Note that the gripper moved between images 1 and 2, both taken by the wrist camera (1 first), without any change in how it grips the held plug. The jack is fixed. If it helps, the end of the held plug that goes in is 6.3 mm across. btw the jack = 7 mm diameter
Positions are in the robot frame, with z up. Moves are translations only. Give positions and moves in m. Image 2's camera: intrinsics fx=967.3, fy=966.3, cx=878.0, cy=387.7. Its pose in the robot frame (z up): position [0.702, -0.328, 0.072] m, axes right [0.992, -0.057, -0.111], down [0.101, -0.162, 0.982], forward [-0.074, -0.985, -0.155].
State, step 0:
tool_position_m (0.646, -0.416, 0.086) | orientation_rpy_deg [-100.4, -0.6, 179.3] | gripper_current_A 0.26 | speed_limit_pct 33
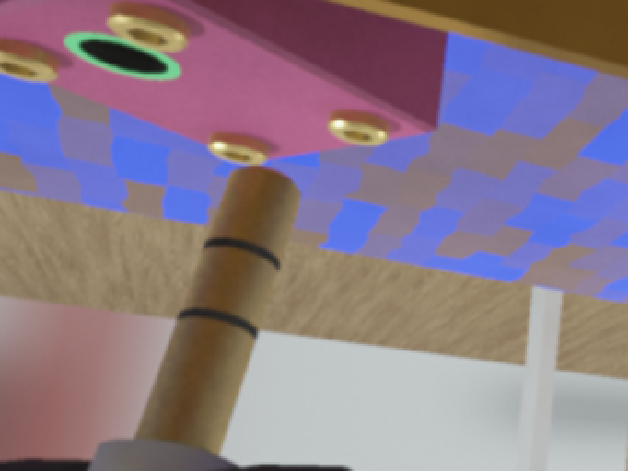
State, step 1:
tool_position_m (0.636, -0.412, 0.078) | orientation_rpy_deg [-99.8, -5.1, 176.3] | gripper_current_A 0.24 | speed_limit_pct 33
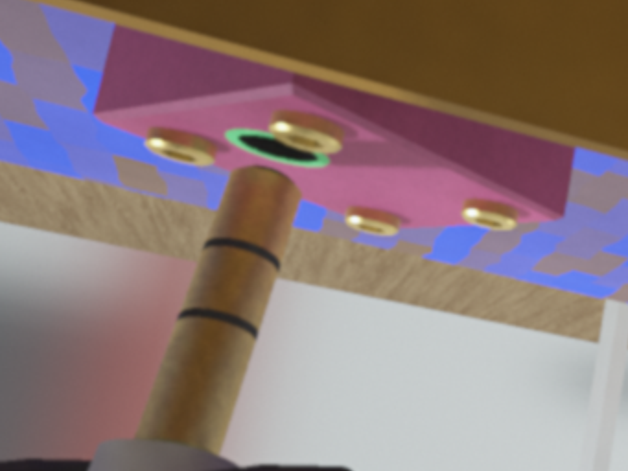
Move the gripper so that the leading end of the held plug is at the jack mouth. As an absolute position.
(0.637, -0.412, 0.075)

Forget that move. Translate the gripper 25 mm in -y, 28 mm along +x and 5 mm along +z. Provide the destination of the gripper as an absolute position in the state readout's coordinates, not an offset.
(0.664, -0.437, 0.083)

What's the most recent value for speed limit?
33%

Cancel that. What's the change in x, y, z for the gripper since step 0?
(-0.010, 0.004, -0.008)
